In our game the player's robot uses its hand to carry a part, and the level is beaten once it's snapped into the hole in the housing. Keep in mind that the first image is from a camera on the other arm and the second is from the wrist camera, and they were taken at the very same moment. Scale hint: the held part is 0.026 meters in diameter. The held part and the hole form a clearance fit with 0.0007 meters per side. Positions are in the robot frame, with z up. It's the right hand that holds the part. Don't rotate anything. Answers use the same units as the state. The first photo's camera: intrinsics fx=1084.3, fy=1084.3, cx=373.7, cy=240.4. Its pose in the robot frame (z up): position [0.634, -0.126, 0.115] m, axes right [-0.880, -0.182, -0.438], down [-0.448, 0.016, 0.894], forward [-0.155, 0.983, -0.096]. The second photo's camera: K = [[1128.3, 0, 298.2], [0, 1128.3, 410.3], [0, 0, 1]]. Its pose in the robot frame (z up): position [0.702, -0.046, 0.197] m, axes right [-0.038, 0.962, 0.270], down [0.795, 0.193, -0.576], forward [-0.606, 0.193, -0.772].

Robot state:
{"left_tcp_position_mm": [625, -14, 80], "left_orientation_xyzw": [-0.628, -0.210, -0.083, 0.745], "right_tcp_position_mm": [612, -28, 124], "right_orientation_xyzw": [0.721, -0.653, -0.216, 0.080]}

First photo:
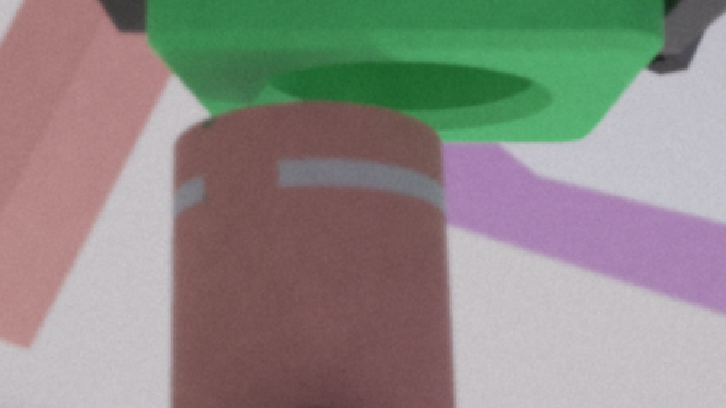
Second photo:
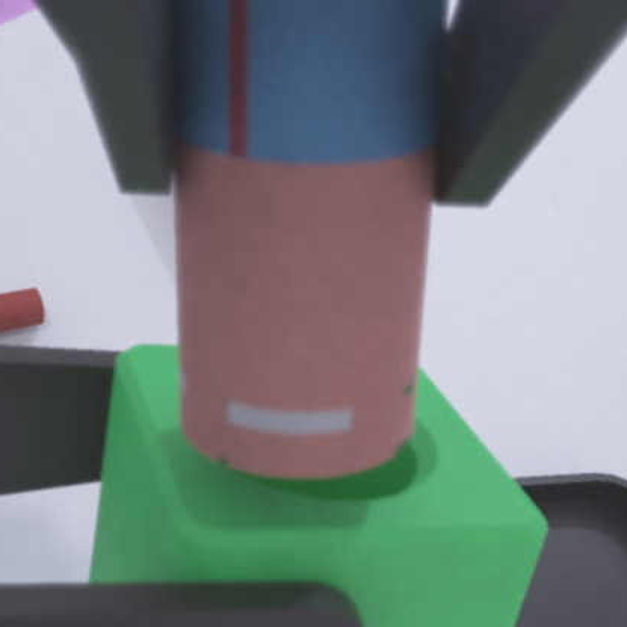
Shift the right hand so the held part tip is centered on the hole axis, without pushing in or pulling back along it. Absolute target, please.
[603, -24, 120]

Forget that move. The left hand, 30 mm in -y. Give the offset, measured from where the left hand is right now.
[0, -30, 0]
